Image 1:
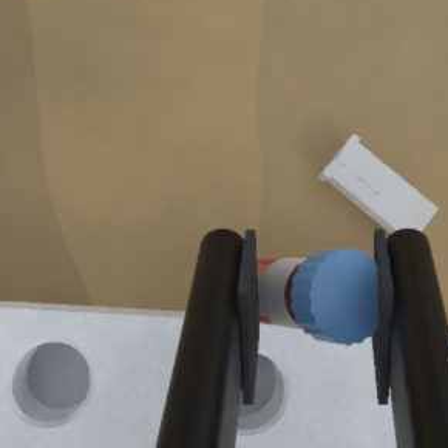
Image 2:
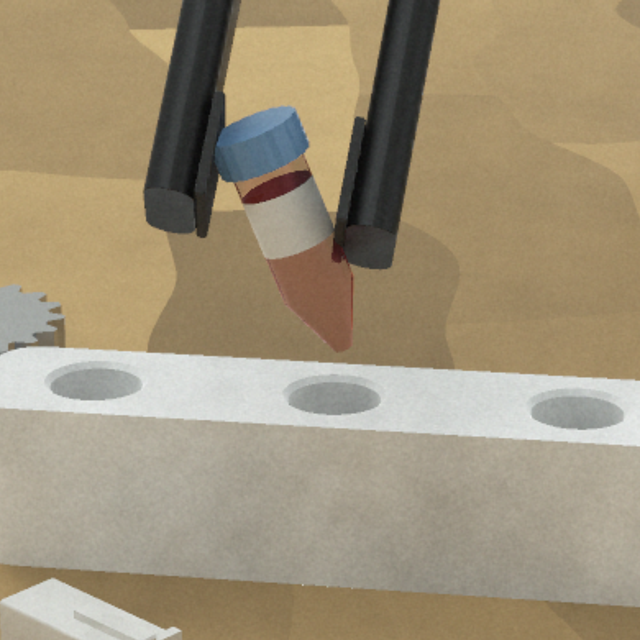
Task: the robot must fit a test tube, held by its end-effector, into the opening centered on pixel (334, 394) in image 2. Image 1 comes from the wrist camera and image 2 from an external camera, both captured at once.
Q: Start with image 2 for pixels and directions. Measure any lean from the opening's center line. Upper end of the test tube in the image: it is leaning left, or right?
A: left
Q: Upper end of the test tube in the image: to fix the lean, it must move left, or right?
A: right
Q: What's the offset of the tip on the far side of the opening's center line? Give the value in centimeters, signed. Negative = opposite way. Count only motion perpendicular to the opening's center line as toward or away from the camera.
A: -2.17
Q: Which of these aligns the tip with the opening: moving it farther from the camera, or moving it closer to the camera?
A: farther
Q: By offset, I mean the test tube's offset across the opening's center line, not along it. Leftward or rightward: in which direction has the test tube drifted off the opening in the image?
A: Rightward
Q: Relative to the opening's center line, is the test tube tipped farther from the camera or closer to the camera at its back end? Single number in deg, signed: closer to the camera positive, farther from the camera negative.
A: -2
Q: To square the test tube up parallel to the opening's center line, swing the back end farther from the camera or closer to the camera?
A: closer
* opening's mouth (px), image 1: (248, 391)
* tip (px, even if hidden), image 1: (241, 289)
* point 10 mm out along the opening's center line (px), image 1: (252, 398)
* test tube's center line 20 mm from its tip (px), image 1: (290, 292)
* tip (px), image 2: (343, 347)
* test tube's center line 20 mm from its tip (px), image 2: (297, 237)
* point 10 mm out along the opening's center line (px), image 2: (334, 339)
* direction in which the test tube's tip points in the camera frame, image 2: [0.36, 0.87, 0.33]
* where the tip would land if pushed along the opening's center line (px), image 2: (343, 445)
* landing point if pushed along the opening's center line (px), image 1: (236, 287)
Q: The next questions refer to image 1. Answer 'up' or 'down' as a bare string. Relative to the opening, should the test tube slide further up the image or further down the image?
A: down
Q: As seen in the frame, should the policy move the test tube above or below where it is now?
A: Below
